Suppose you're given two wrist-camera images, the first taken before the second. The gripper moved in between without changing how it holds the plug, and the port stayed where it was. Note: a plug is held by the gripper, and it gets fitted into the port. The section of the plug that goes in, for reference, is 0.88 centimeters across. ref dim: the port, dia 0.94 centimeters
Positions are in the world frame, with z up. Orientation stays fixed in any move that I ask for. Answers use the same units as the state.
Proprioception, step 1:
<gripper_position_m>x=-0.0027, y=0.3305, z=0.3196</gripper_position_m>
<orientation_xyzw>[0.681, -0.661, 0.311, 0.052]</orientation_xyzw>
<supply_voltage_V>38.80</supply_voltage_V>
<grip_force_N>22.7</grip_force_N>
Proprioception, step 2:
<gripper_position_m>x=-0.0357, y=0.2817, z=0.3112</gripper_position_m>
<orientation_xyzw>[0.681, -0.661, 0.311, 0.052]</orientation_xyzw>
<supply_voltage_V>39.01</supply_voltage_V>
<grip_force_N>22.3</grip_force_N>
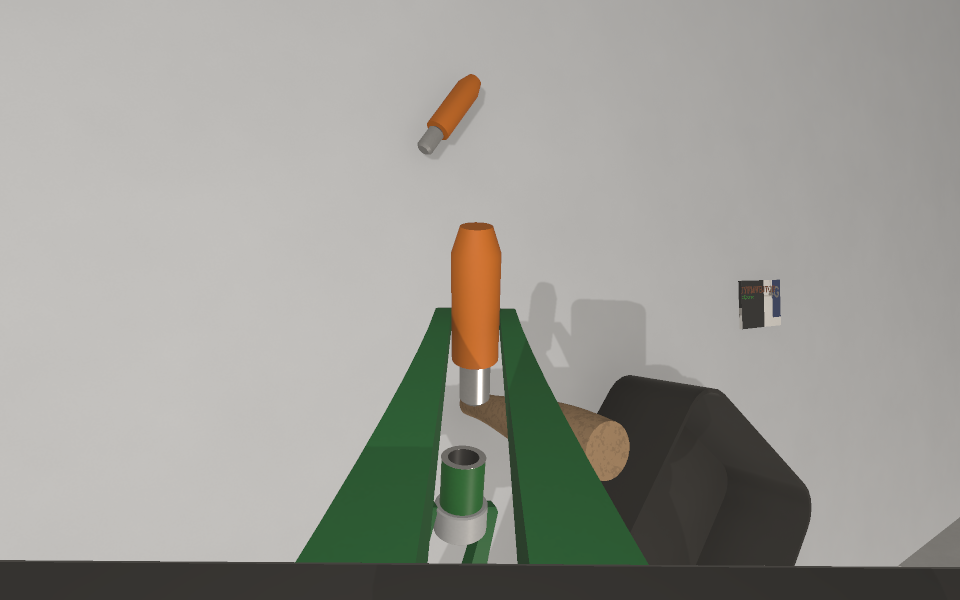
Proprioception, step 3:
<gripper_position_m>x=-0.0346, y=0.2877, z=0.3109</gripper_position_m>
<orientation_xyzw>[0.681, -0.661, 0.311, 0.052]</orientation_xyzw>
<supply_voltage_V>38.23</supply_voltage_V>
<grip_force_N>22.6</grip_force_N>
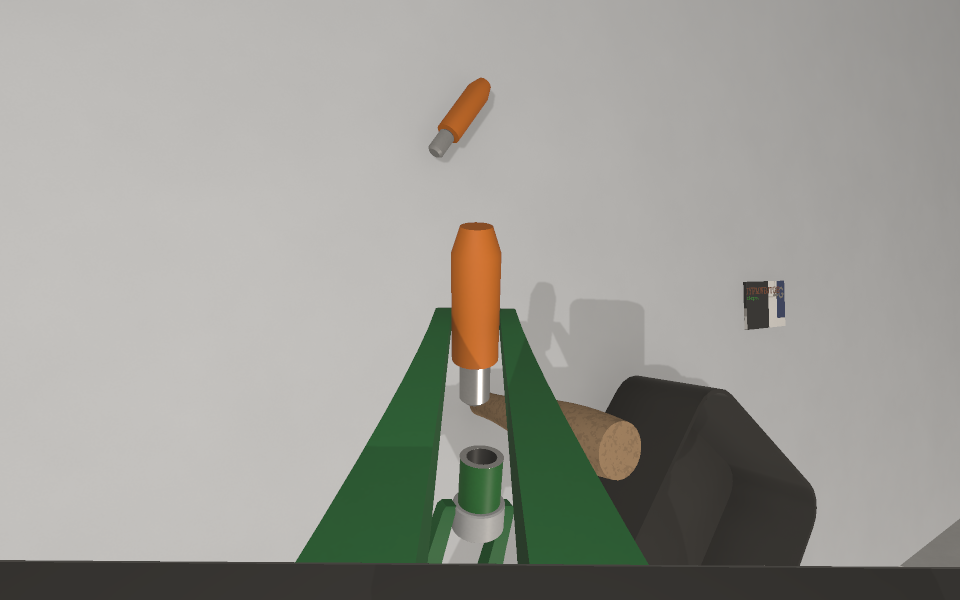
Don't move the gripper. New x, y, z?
x=-0.0346, y=0.2877, z=0.3109

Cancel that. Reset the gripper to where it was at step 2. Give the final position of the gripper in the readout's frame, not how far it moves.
x=-0.0357, y=0.2817, z=0.3112
